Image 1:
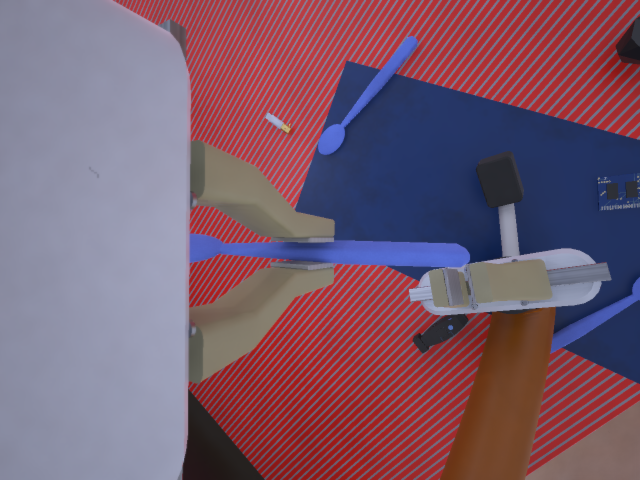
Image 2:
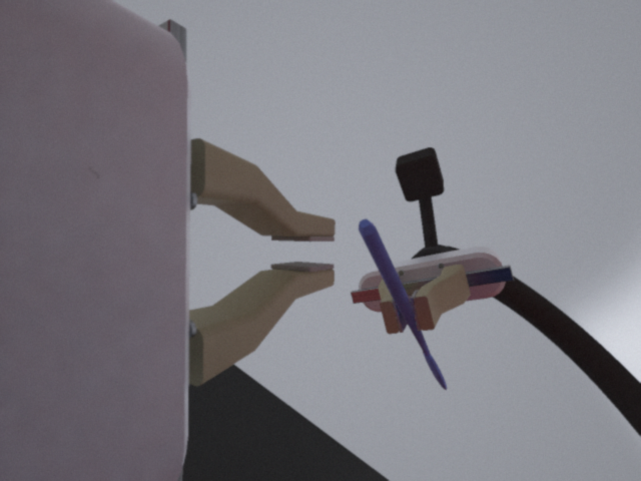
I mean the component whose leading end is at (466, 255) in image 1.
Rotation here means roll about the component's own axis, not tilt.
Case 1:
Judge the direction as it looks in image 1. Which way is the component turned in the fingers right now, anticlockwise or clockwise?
clockwise
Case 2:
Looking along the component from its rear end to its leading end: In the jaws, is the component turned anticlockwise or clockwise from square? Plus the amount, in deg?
27 degrees clockwise
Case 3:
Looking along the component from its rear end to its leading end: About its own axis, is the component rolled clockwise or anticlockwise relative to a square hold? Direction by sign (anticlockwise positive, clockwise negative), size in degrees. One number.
-27
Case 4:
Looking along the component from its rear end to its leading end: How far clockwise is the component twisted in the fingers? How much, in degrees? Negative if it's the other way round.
27
